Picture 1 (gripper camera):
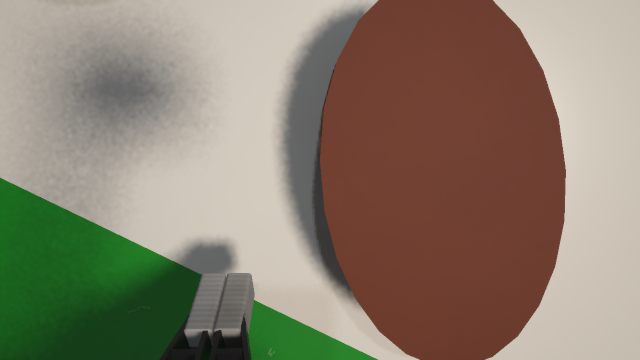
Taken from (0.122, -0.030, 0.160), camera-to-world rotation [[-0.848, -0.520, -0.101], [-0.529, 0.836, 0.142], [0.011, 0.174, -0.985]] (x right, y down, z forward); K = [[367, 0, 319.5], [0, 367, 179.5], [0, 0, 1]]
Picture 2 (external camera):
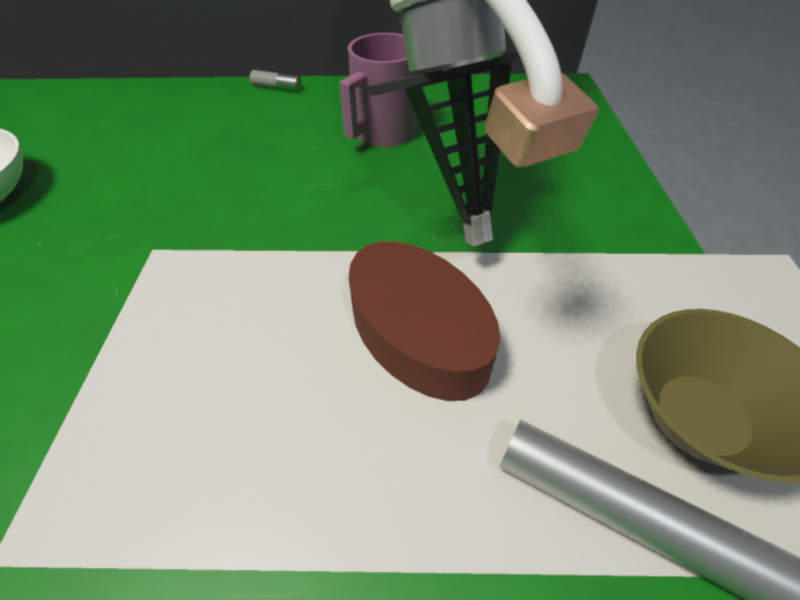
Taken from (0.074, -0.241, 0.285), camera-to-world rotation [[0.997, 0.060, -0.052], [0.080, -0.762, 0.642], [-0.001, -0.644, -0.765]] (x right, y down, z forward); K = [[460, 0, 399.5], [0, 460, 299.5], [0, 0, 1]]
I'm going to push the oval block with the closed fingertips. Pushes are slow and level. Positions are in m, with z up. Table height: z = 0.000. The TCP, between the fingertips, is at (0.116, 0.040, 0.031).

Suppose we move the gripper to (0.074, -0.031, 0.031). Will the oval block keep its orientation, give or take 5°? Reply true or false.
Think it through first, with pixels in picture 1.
The push goes from (229, 284) to (428, 185).
In picture 1, it goes mostly right.
The center of mass is at (427, 180). Projected to the push's height, it's at (436, 185).
The push's line passes through the center of mass.
Pushing right, through the center of mass, slides it with almost no turn.
Answer: true

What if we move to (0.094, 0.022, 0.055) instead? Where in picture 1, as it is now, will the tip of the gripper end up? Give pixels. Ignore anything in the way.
(303, 308)

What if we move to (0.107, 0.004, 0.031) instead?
(301, 217)
